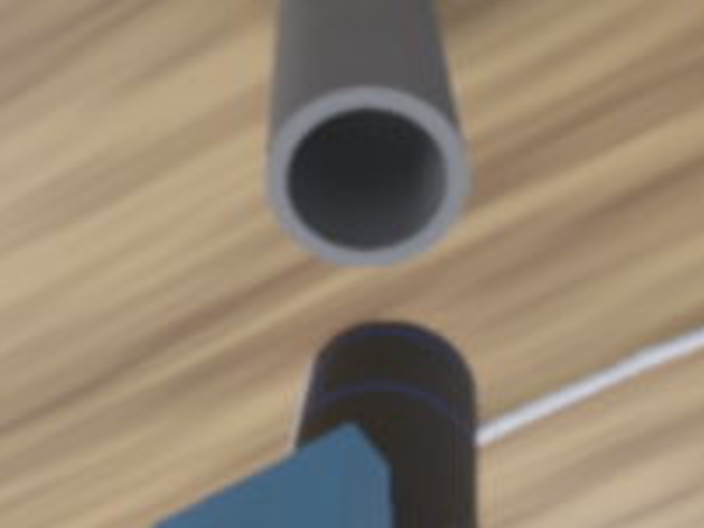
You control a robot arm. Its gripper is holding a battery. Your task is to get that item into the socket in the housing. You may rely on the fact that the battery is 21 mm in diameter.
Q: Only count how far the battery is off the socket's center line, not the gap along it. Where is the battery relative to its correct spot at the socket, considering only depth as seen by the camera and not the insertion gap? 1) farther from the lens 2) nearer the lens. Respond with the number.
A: 1
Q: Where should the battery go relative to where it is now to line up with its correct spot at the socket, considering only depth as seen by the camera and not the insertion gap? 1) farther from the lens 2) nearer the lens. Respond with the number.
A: 2
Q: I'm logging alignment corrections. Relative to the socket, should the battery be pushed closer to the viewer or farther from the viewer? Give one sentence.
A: It should be pushed closer to the viewer.
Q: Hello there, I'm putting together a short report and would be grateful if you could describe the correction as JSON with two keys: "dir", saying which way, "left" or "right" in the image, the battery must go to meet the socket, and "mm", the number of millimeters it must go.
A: {"dir": "left", "mm": 1.0}
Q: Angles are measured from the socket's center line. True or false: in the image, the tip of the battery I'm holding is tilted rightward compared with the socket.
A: True
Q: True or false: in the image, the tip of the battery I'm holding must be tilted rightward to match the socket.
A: False
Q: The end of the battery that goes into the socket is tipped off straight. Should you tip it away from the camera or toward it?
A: toward
